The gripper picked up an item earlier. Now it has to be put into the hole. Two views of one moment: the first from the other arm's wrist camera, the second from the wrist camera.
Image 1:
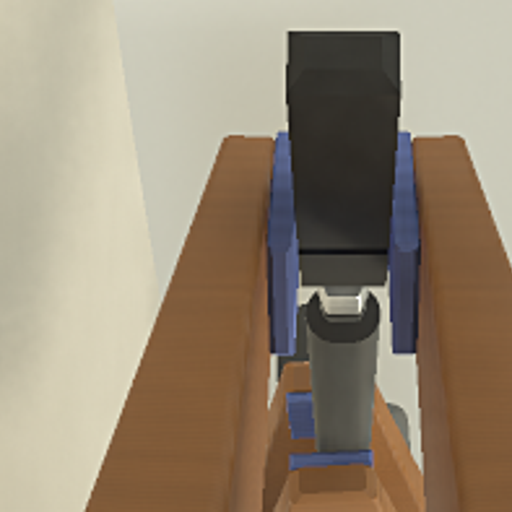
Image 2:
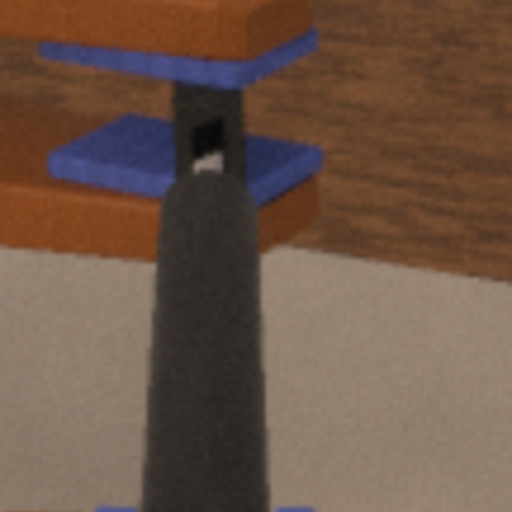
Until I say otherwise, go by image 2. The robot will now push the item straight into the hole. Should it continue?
Yes. It's lined up and straight, so guide it straight in.
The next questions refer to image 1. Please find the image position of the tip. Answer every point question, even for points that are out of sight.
(343, 287)
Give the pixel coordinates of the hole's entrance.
(343, 263)
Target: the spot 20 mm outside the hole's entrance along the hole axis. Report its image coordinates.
(343, 331)
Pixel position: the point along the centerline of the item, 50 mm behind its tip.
(343, 418)
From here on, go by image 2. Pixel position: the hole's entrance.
(209, 151)
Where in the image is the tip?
(209, 182)
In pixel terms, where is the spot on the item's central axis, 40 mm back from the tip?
(206, 436)
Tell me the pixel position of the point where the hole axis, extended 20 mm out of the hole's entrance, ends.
(208, 255)
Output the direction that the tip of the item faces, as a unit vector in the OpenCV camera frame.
[-0.02, -0.30, 0.95]
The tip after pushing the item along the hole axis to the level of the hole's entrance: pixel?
(209, 151)
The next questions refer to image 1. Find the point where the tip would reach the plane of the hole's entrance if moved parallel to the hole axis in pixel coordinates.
(343, 263)
